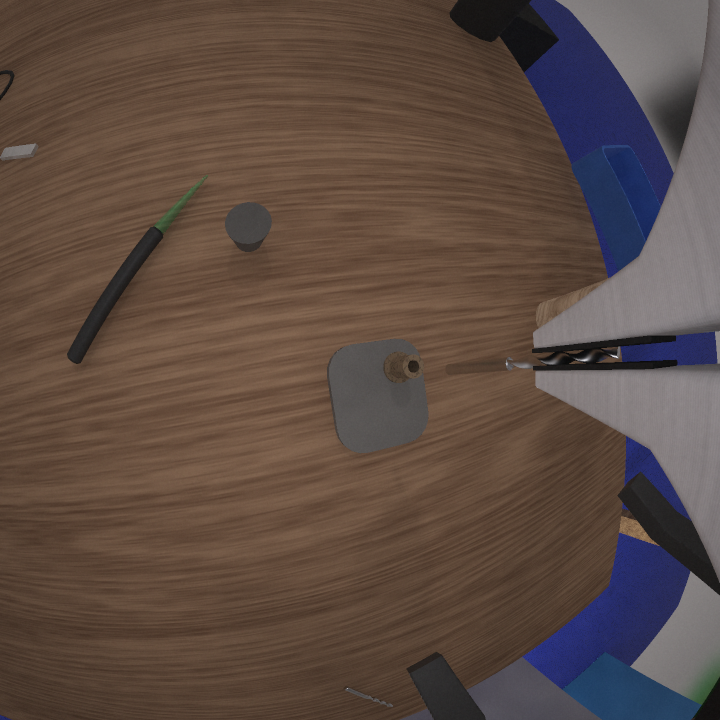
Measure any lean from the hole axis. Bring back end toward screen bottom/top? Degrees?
Toward screen bottom, 2°
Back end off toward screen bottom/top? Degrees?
Toward screen top, 2°
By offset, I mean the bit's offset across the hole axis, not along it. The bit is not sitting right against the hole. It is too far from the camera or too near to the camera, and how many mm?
Too near to the camera, by 5.1 mm.
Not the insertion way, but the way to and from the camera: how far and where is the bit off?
5.1 mm too close to the camera
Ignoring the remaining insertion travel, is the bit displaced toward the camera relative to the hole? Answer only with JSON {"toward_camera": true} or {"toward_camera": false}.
{"toward_camera": true}
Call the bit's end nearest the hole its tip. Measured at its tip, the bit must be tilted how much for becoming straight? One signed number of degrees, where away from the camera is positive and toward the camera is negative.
+10°
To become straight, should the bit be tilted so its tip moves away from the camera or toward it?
It should be tilted so its tip moves away from the camera.
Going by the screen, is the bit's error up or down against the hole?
The error is down on the screen.
